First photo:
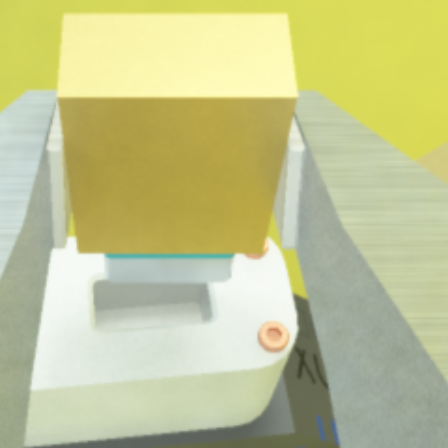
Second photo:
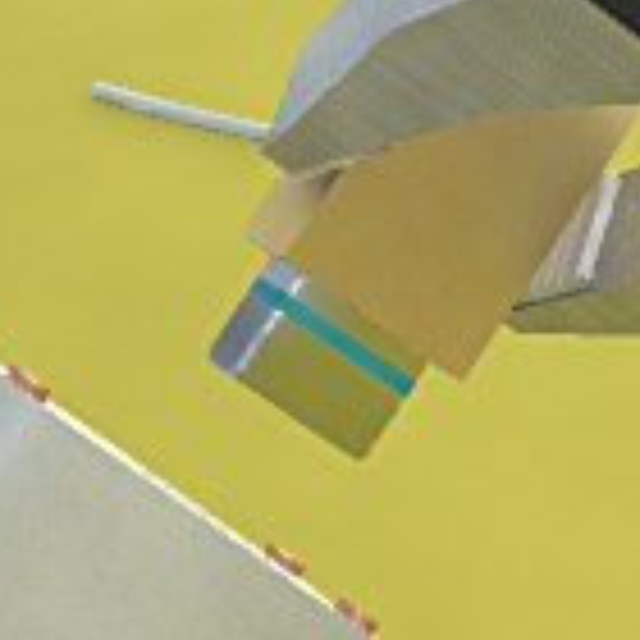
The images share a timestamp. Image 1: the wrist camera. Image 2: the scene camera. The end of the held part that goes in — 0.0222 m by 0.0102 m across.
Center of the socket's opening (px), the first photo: x=152, y=298
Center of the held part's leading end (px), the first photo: x=167, y=258
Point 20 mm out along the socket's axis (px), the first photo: x=157, y=248
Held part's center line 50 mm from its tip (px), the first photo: x=175, y=84
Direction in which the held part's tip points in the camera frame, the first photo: [0.00, 0.60, 0.80]
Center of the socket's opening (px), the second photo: x=195, y=508
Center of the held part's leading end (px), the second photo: x=282, y=410
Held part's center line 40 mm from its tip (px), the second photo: x=461, y=141
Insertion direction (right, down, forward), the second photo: [-0.58, 0.81, -0.09]
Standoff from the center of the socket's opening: 16 mm
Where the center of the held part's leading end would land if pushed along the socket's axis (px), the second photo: x=207, y=516
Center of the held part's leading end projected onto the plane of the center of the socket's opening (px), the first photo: x=163, y=297

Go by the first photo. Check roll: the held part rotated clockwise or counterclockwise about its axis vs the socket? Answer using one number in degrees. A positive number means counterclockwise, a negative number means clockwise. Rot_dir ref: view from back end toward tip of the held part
-6

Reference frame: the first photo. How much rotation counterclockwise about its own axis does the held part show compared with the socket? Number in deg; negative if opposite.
-6

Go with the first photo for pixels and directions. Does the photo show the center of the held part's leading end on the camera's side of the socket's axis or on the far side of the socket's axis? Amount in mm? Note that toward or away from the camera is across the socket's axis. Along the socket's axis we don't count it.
0 mm

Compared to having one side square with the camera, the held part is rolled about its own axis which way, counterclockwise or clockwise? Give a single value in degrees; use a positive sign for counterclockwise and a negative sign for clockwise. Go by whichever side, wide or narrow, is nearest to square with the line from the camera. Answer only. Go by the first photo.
3

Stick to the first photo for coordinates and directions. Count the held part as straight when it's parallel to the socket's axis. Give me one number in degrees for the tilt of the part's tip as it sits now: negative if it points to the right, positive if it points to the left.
-2°

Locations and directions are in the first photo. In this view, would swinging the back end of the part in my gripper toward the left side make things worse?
Yes

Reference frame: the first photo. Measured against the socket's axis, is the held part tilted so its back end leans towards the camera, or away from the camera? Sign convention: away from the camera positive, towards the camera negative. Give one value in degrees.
-1

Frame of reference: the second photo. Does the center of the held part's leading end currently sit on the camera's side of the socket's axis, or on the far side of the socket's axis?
Far side
